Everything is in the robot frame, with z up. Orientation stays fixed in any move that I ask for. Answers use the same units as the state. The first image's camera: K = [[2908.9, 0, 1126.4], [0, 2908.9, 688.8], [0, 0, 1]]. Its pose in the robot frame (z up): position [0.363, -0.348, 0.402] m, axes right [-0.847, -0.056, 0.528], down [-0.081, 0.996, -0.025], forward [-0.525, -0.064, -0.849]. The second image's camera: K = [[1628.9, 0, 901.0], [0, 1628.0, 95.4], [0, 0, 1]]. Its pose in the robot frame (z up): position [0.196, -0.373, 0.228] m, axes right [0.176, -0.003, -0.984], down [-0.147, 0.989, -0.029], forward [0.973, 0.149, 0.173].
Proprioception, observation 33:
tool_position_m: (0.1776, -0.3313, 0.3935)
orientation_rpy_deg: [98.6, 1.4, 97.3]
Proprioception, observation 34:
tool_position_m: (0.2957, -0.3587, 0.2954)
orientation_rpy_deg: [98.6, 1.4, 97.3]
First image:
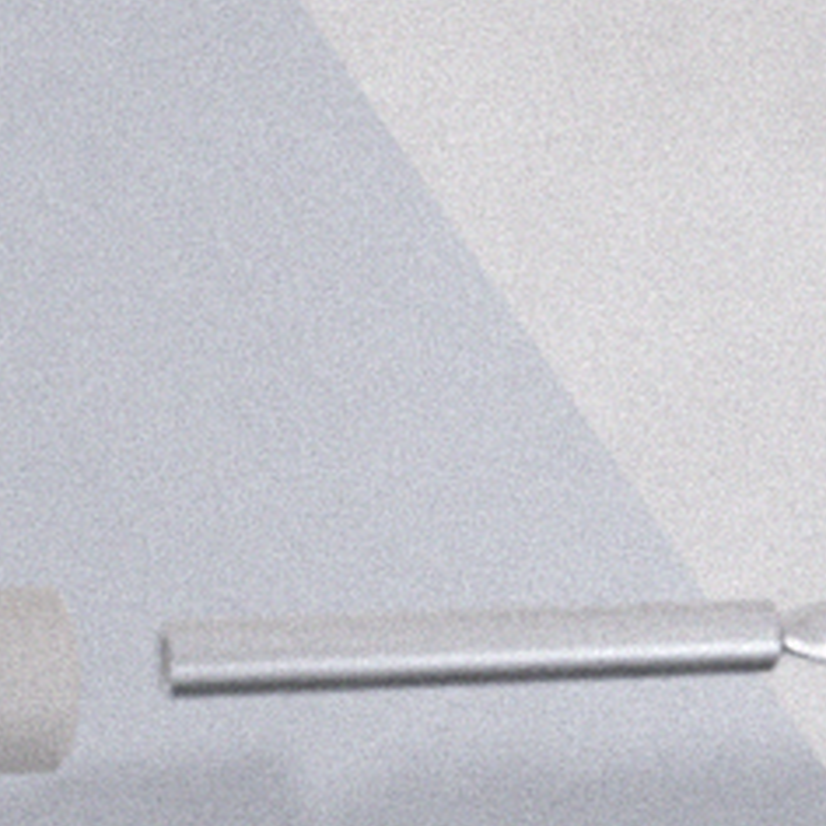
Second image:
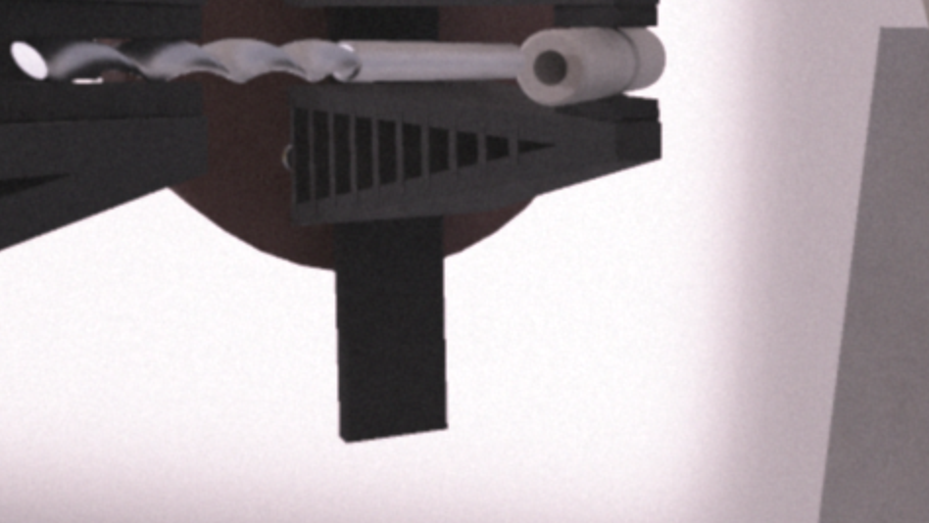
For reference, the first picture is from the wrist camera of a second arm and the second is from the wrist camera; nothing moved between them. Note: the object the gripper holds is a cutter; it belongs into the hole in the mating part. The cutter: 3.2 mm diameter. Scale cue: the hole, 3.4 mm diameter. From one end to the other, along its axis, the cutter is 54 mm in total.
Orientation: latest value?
[98.6, 1.4, 97.3]

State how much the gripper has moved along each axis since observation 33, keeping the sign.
(0.1181, -0.0274, -0.0981)
